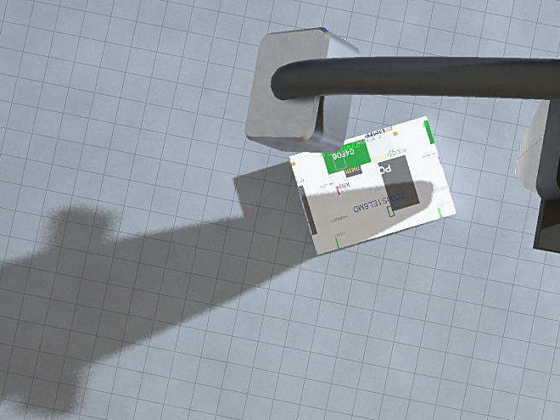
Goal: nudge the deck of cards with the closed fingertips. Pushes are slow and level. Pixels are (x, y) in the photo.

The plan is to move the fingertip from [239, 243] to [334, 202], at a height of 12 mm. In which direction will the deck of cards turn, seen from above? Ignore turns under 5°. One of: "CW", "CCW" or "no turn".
no turn

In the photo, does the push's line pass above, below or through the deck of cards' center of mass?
Through it

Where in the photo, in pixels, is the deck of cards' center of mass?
[371, 186]

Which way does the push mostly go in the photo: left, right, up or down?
right
